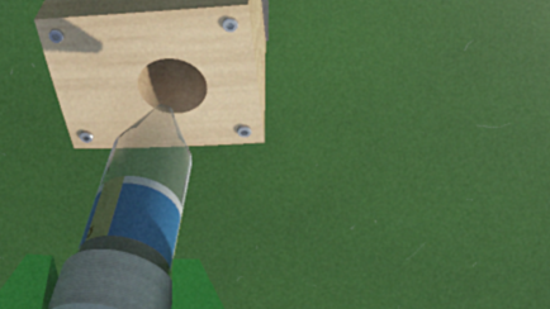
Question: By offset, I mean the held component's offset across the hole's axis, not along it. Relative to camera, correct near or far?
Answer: Far
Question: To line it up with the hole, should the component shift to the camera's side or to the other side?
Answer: the other side
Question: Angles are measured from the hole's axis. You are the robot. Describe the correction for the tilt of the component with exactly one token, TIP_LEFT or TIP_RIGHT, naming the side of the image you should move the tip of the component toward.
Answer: TIP_LEFT
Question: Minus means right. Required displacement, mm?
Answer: -1.0 mm
